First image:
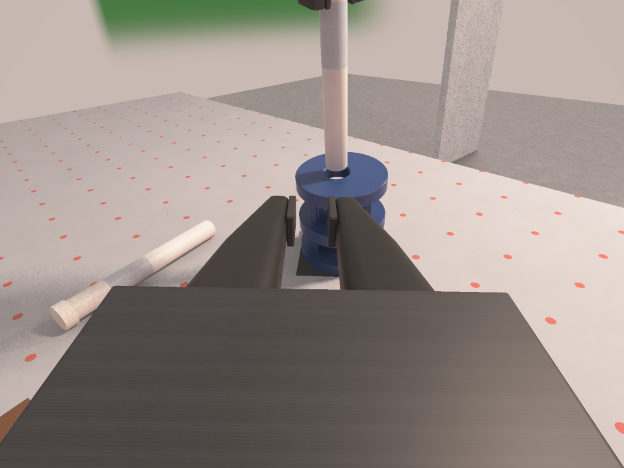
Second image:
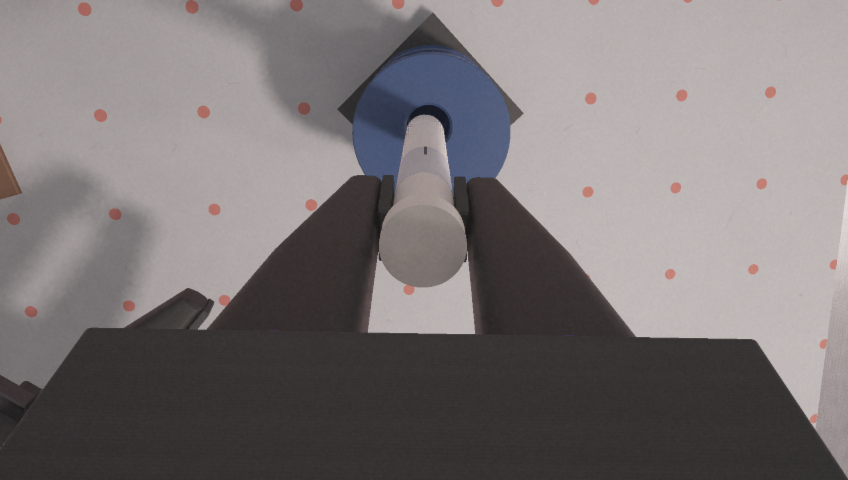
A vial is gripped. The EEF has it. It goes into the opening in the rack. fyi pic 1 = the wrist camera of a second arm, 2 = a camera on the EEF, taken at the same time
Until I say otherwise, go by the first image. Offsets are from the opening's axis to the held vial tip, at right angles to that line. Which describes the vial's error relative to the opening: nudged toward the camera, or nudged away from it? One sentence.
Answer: It's nudged toward the camera.
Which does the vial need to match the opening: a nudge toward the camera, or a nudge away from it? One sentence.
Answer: It needs a nudge away from the camera.
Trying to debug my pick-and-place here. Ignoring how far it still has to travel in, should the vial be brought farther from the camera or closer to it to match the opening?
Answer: Farther
